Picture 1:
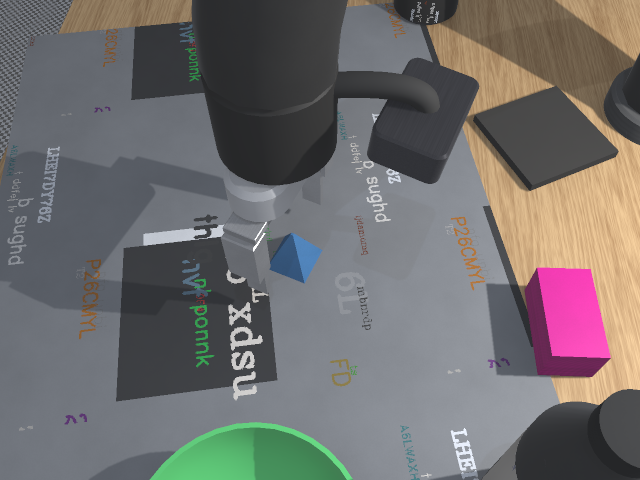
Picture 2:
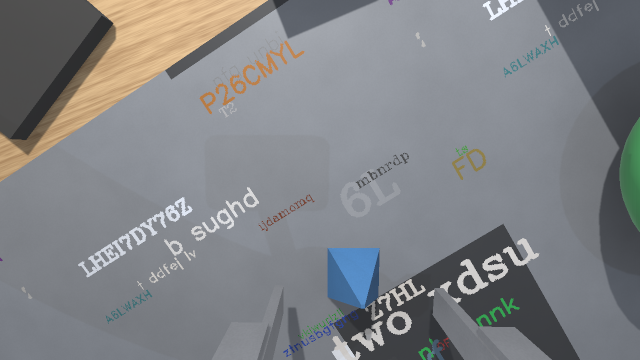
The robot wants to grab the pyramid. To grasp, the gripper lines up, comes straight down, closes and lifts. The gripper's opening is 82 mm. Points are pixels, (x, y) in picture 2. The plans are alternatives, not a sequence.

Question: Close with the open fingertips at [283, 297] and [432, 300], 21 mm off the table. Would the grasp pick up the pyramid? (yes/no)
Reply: yes

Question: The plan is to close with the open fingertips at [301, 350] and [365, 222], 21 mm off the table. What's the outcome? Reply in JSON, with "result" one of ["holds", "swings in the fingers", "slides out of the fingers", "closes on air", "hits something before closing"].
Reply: {"result": "slides out of the fingers"}

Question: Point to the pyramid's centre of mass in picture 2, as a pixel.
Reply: [355, 280]

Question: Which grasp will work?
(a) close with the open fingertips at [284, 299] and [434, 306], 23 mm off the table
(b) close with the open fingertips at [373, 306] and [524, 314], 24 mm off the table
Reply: (a)

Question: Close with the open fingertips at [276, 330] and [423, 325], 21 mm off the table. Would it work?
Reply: No.

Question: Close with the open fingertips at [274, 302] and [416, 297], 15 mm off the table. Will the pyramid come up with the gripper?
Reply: Yes

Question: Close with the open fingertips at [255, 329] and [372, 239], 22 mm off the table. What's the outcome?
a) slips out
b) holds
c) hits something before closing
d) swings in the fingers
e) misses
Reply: e

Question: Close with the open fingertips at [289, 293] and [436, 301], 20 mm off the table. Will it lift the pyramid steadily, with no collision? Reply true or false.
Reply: true
